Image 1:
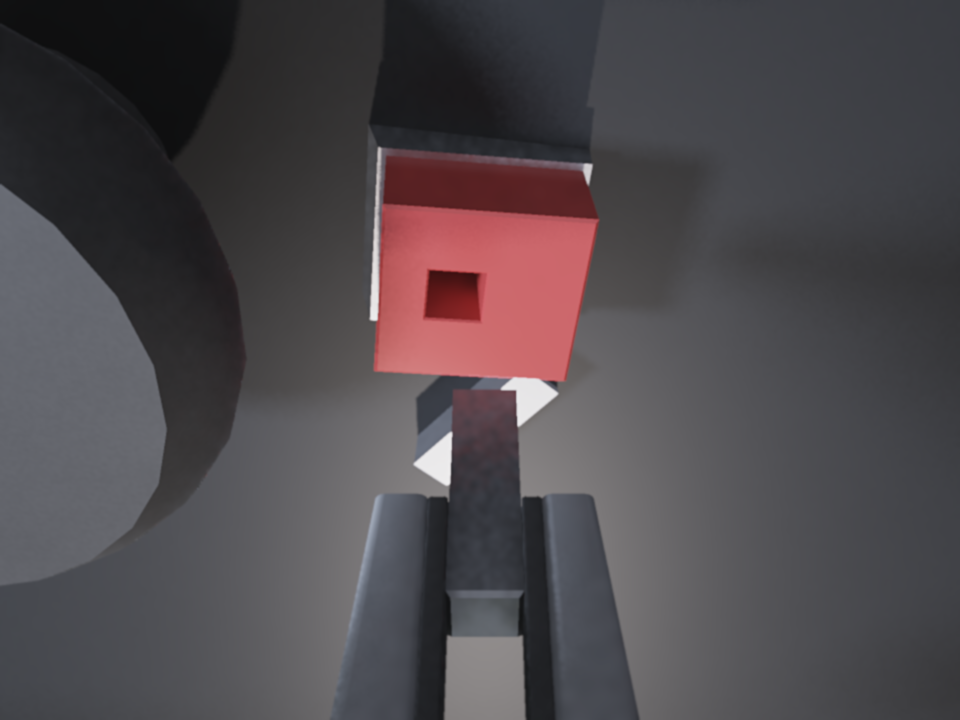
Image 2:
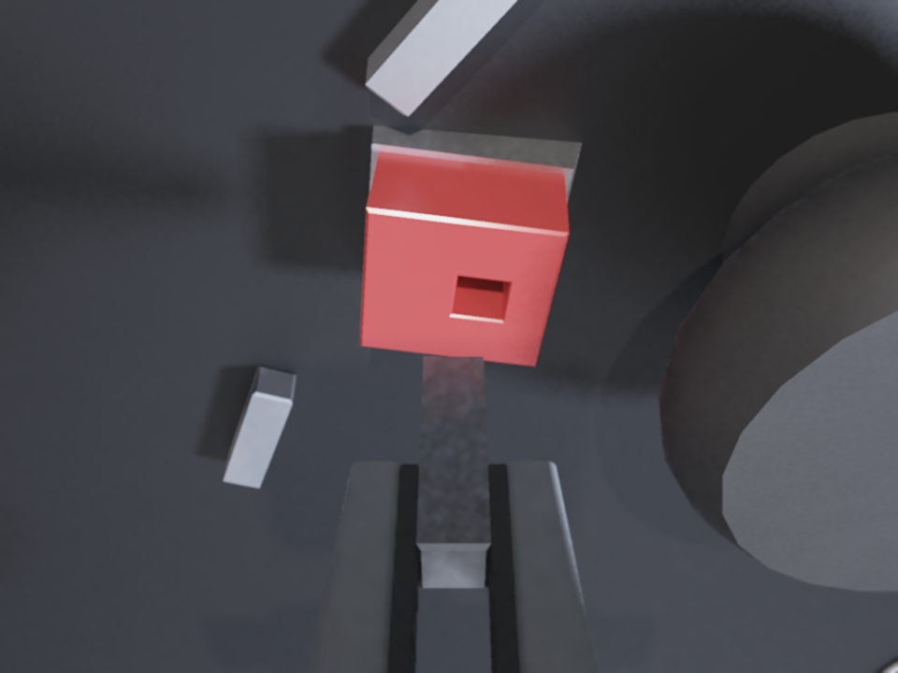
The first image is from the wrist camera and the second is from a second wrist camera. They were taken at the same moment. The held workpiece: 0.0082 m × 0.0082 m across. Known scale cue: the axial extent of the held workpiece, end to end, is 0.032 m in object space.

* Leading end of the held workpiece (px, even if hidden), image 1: (484, 409)
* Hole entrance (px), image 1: (455, 296)
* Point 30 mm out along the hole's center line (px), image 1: (463, 431)
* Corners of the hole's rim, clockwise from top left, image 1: (429, 270), (487, 274), (481, 322), (424, 318)
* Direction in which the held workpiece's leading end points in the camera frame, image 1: [0.00, -0.65, 0.76]
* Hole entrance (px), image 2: (480, 299)
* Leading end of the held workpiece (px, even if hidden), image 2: (453, 375)
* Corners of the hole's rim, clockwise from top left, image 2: (457, 276), (510, 282), (502, 321), (451, 315)
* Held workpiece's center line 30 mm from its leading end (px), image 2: (453, 554)
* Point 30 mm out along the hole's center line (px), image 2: (472, 444)
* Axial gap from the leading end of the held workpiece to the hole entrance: 21 mm
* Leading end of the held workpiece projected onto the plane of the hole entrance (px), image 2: (461, 278)
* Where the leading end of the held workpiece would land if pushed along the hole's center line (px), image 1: (476, 319)

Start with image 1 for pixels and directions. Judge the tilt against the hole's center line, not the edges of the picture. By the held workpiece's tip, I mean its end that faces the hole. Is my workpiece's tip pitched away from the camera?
No.

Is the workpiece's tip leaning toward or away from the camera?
It's leaning toward the camera.

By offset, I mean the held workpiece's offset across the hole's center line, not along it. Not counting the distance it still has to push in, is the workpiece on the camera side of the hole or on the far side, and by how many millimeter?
On the far side, 4 mm.

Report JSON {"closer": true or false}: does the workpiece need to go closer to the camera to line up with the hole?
{"closer": true}

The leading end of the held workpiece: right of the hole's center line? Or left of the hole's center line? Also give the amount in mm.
Right, 3 mm

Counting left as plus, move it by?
3 mm

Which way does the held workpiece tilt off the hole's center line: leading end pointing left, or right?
Right

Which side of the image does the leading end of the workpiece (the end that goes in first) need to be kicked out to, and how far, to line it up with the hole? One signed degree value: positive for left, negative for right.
3°

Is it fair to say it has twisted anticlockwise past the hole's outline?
Yes

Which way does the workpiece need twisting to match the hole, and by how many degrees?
Clockwise, 6°
